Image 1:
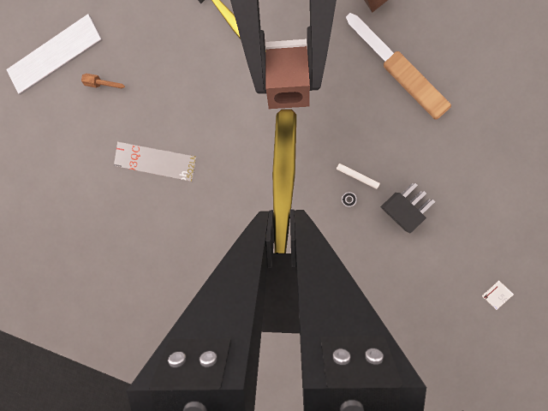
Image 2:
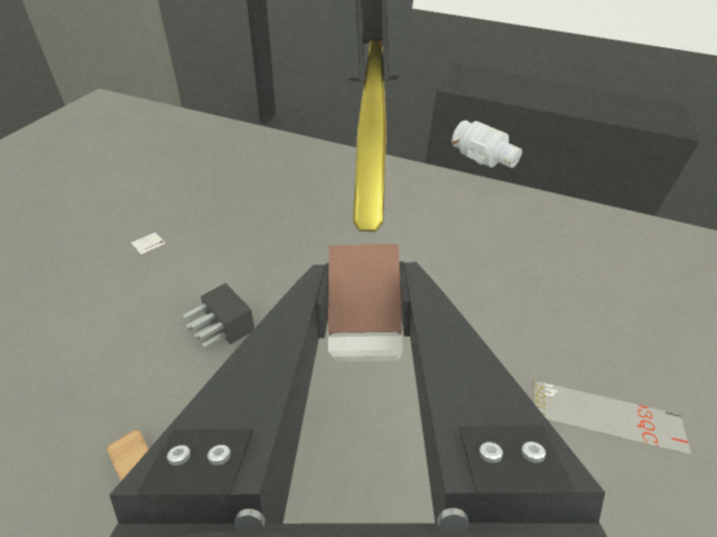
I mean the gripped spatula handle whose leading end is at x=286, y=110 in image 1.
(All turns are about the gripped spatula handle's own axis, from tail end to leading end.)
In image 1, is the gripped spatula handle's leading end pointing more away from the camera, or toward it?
Away

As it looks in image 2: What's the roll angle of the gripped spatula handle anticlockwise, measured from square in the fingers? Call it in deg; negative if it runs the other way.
0

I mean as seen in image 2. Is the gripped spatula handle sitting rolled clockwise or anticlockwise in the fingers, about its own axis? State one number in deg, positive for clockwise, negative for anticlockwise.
0
